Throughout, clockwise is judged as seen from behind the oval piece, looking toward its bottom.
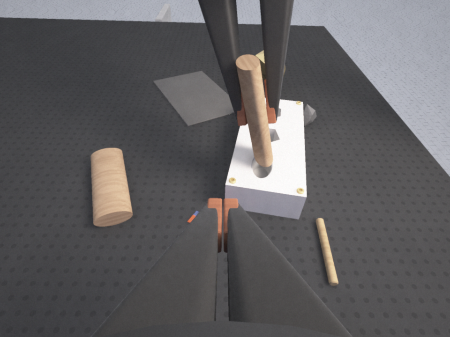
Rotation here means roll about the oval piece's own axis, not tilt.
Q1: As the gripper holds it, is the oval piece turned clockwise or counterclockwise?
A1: counterclockwise
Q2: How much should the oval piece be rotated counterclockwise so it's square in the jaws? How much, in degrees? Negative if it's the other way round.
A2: -20
